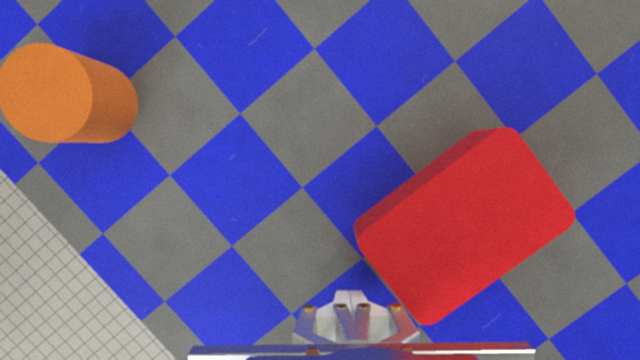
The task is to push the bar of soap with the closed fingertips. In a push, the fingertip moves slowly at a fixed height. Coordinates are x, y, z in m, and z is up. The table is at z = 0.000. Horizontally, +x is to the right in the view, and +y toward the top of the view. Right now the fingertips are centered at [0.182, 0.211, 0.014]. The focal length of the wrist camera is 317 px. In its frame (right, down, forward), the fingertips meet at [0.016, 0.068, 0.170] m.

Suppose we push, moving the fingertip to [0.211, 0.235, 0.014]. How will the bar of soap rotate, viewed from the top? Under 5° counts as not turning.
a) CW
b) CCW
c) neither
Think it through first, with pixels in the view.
The push goes from [349, 305] to [404, 261].
In the view, it goes mostly right.
The center of mass is at [454, 223].
The push's line passes through the center of mass.
Pushing right, through the center of mass, slides it with almost no turn.
Answer: c
